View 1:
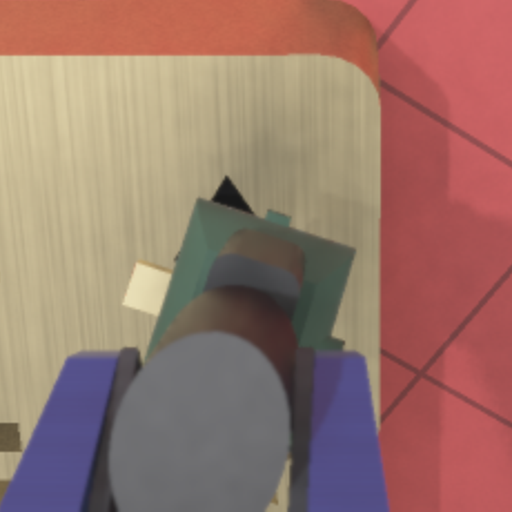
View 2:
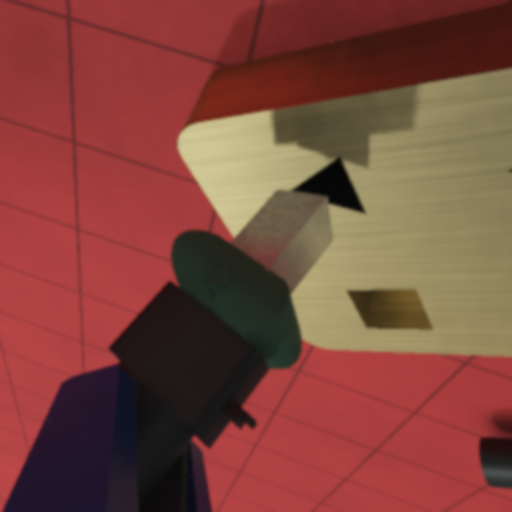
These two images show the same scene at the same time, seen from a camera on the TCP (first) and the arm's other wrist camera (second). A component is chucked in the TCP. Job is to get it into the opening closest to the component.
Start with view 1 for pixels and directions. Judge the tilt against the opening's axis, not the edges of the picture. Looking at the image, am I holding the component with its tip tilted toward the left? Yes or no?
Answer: No

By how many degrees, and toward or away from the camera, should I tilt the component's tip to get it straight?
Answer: 27.1 degrees, toward the camera.

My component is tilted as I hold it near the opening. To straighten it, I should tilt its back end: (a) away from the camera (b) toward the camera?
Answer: a

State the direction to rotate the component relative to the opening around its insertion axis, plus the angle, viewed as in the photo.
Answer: counterclockwise, 17.6°

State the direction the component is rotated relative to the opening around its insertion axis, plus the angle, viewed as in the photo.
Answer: clockwise, 17.6°

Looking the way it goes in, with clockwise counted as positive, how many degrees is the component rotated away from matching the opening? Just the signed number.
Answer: +17.6

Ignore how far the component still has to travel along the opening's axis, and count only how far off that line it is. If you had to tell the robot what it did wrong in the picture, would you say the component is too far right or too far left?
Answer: I'd say it's too far right.

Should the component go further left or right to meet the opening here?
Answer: left

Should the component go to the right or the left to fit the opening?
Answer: It should go to the left.
